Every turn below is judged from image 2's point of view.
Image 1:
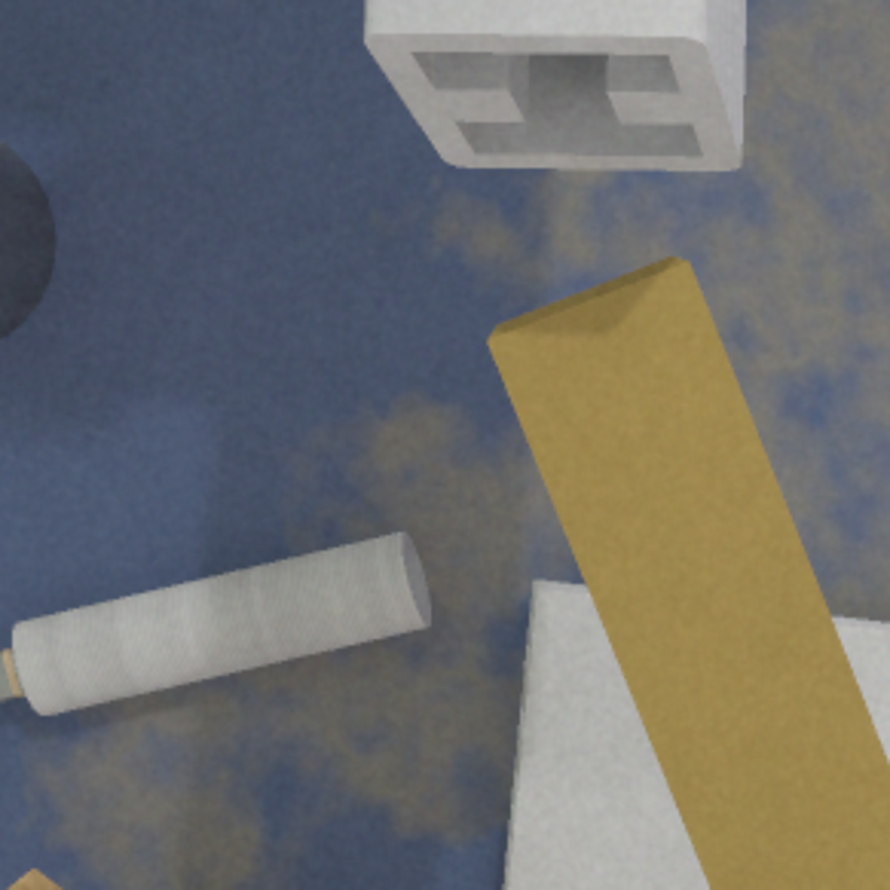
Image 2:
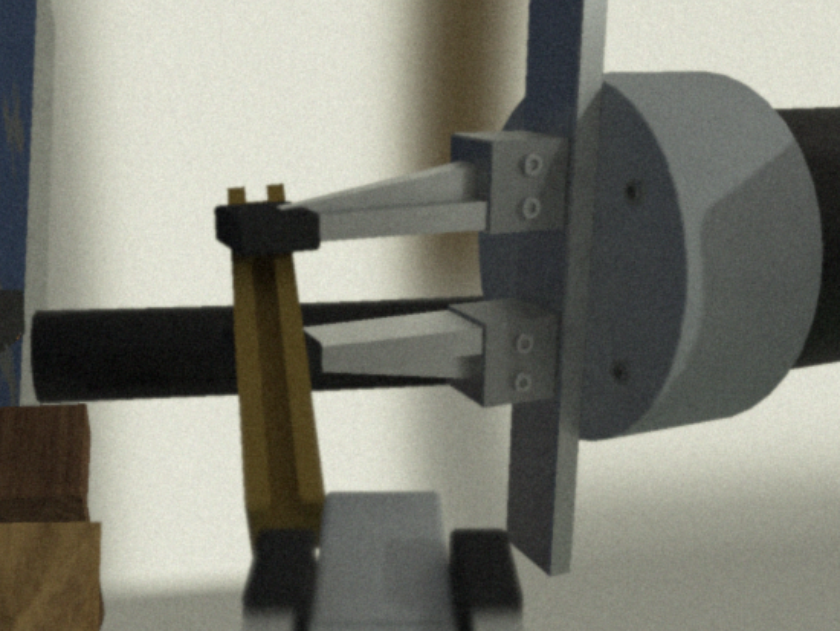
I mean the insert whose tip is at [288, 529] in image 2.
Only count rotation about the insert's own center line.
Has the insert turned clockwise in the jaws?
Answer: no
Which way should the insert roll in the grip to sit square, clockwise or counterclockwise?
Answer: clockwise
